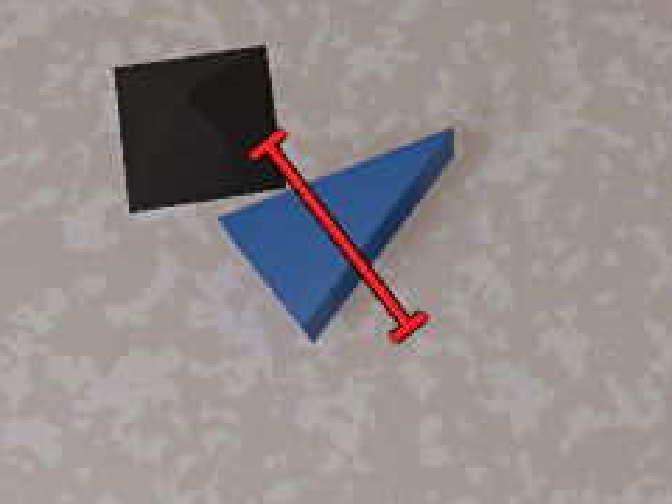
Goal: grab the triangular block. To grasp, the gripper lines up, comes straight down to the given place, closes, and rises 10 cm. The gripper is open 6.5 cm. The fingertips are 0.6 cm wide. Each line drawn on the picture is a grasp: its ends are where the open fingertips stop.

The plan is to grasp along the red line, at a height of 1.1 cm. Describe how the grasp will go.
It's held firmly, and lifts cleanly.
